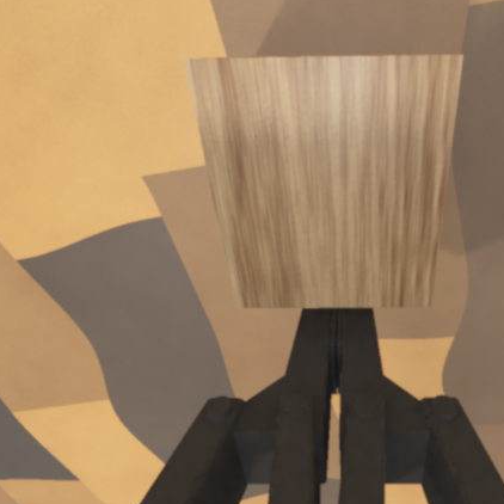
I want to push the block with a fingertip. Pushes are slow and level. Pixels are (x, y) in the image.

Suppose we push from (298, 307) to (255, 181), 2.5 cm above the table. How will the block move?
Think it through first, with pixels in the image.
In the image, it goes mostly up.
The center of mass is at (334, 168).
The push's line passes left of the center of mass.
Pushing up, left of the center of mass, turns it clockwise.
Answer: It slides, and turns clockwise by about 30° (seen from above).
